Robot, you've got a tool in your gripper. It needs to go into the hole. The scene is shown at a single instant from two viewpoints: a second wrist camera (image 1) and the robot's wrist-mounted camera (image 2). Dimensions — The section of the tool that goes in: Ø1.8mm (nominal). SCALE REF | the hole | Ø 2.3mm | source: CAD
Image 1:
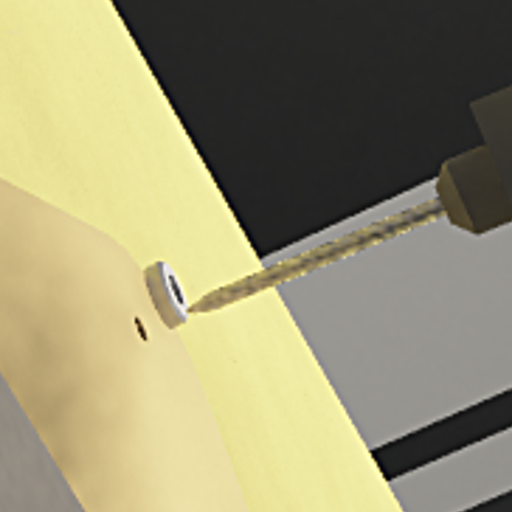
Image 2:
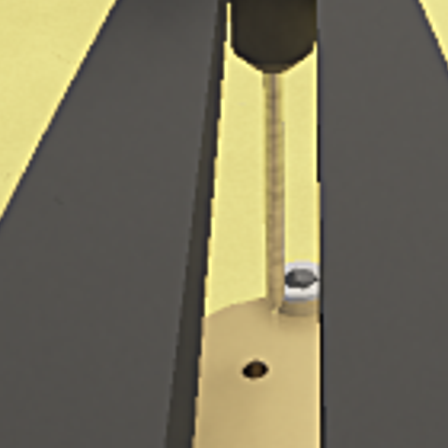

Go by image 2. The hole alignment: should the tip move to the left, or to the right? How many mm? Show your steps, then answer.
Tip at (275, 316), hole at (254, 369)
Gap along the axis ≈ 3.8 mm
Pushed straight in, it lands at (277, 349)
Its miss has a component of 24.1 px to the right
Scale that way ≈ 10.51 px/mm
Offset = 24.1 / 10.51 = 2.3 mm
Answer: left, 2.3 mm
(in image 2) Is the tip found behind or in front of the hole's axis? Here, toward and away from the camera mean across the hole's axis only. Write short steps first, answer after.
Image 2: tip at (275, 316), hole at (254, 369)
Image 1: tip at (185, 312), hole at (141, 329)
Let g be the gap along the axis, d the offset away from image 2's camera, and s the offset to the right in image 2
s ≈ 2.3 mm
In image 2 it looks 4.7 mm out along the axis: 0.78 g + 0.63 d - 0.01 s = 4.7
In image 1 it looks 4.6 mm out along the axis: 0.97 g + 0.2 d + 0.14 s = 4.6
Solving: g = 3.8 mm, d = 2.7 mm
Answer: behind
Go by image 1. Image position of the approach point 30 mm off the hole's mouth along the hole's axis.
(423, 199)
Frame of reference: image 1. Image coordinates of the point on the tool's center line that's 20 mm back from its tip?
(372, 234)
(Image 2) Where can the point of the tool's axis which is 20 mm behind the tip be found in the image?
(273, 135)
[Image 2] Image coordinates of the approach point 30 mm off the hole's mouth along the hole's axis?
(235, 93)
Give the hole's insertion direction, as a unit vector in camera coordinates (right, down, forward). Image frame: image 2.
[0.04, 0.91, 0.41]
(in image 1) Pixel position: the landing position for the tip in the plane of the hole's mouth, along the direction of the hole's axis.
(150, 328)
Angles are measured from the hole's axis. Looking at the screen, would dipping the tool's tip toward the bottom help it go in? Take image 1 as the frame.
Yes
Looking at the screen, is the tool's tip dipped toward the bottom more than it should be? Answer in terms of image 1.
No
